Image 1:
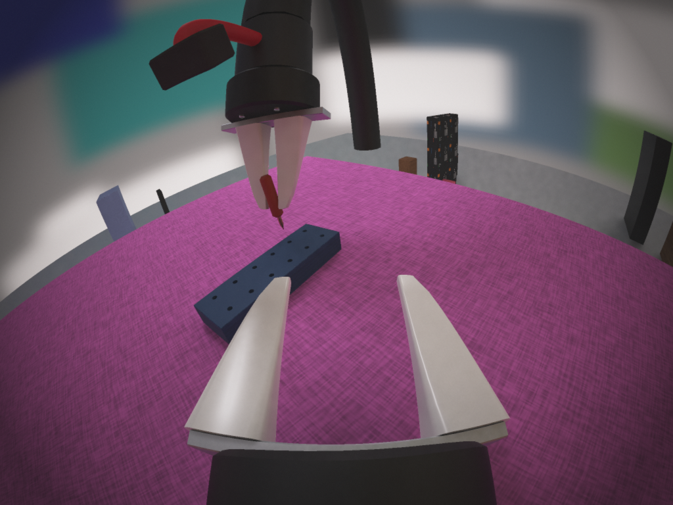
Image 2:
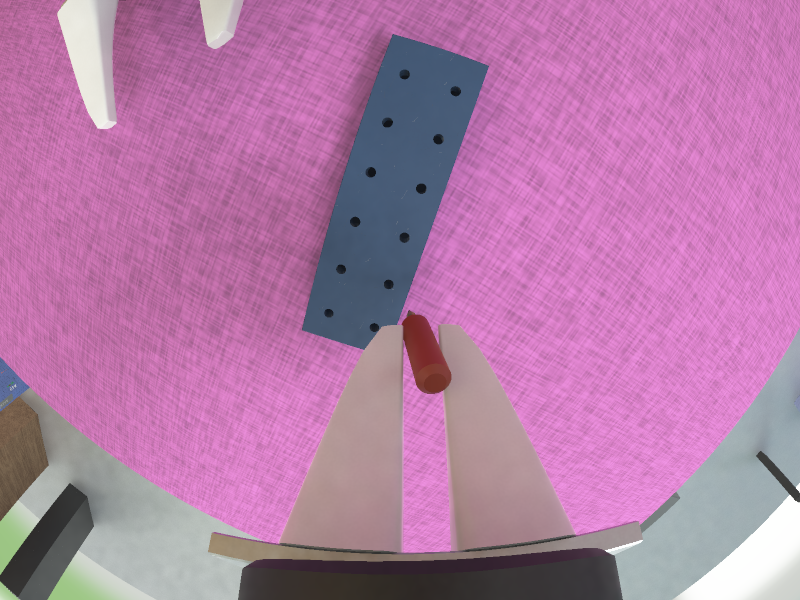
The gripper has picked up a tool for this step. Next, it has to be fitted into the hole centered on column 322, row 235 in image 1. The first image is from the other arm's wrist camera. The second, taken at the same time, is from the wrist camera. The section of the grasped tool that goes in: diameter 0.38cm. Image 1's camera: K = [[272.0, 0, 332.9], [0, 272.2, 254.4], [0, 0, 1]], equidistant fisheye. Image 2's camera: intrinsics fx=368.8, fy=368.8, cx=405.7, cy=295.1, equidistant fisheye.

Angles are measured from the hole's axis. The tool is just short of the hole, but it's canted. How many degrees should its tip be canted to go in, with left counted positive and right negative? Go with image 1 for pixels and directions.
+6°
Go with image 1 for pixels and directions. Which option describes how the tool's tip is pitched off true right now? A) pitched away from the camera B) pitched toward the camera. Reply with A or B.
B
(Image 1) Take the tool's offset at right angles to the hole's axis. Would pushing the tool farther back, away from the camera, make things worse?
Yes
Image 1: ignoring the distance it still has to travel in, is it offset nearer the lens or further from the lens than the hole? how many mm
further from the lens, 13 mm
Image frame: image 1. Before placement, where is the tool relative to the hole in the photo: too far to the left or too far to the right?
It's too far to the left.
